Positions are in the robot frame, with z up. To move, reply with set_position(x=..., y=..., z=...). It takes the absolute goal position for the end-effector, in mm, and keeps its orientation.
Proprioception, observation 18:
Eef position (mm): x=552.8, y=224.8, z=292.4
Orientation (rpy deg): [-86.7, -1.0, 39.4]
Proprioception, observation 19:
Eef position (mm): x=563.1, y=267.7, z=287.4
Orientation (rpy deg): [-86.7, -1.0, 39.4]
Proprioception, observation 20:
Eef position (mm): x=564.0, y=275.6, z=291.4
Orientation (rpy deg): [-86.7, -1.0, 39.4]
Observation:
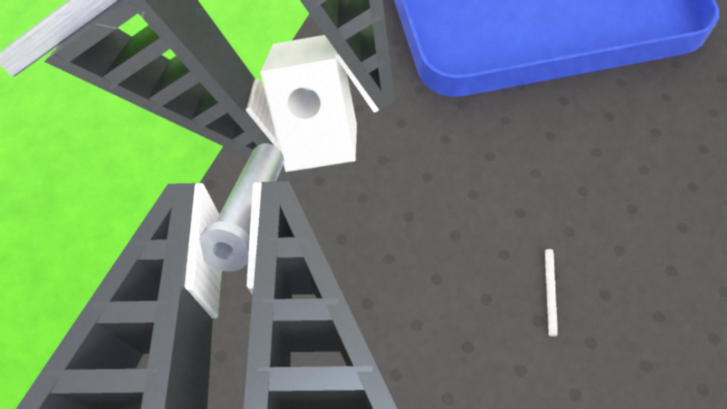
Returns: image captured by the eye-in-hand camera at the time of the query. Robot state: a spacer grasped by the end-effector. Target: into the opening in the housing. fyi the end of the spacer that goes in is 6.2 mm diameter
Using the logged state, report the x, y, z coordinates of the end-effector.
x=564.0, y=275.6, z=291.4
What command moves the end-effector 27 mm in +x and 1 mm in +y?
set_position(x=591.0, y=276.6, z=291.4)
